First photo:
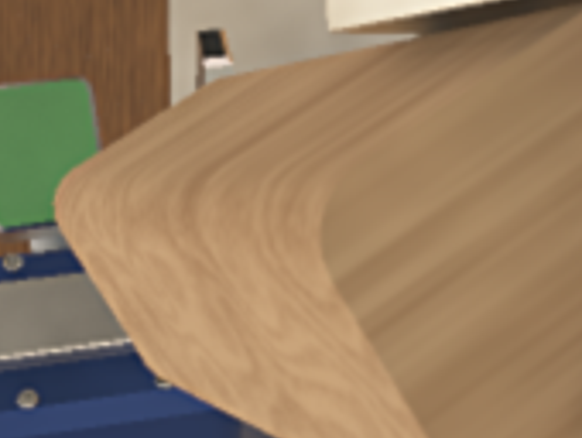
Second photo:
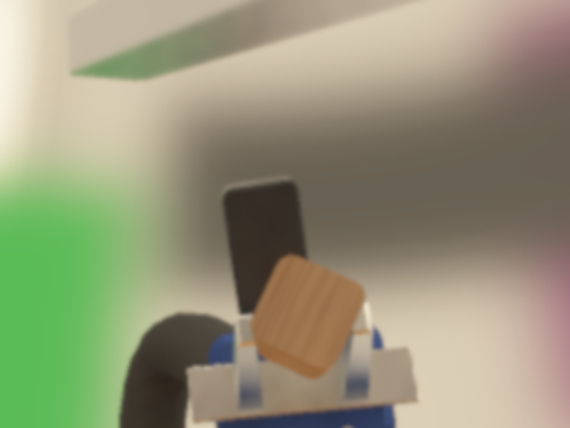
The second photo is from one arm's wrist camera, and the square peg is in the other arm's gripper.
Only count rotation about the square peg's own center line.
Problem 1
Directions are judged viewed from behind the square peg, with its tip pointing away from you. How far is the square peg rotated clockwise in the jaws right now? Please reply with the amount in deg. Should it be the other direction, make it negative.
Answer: -31
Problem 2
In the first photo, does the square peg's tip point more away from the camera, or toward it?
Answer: Away
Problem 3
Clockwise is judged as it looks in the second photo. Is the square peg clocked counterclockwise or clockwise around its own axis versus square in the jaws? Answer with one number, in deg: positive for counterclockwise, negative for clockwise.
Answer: -31
